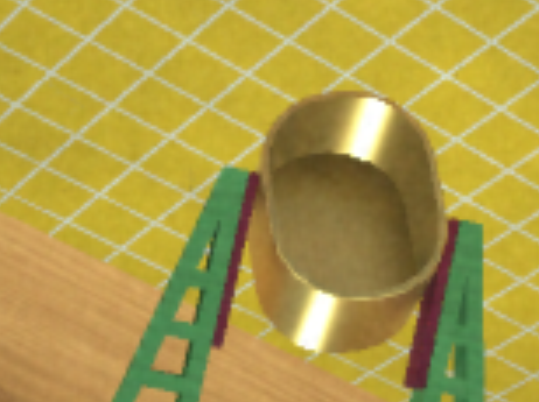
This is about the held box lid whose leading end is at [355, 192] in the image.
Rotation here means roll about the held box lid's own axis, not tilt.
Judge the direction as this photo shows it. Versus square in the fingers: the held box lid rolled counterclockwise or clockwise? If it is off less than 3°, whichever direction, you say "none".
Counterclockwise
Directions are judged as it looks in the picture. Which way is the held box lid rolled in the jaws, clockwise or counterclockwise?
Counterclockwise
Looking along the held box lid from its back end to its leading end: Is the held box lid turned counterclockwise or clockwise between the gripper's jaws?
Clockwise
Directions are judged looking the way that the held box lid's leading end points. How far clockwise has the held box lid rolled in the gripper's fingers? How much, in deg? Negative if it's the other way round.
18
